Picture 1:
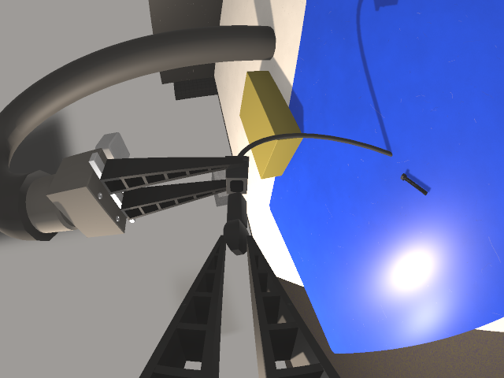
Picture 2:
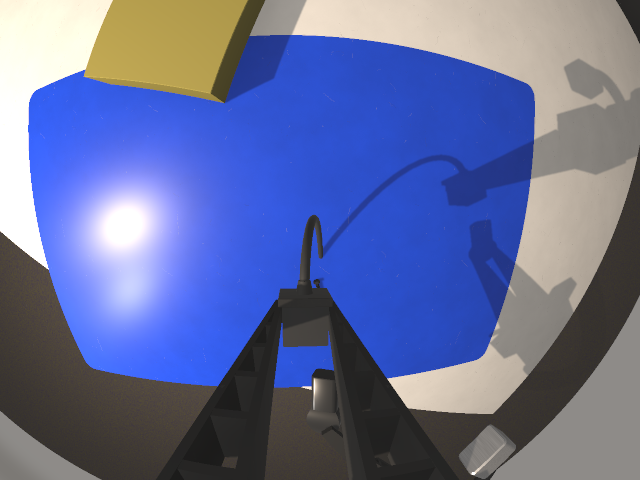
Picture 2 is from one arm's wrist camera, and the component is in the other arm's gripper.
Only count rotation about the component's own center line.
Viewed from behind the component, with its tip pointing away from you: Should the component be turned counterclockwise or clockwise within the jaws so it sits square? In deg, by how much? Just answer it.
23° clockwise
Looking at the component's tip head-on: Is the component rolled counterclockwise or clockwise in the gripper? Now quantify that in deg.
23° clockwise
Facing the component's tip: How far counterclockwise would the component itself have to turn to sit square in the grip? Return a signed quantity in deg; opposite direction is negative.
23
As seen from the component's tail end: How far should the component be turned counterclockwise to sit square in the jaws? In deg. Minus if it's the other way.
-23
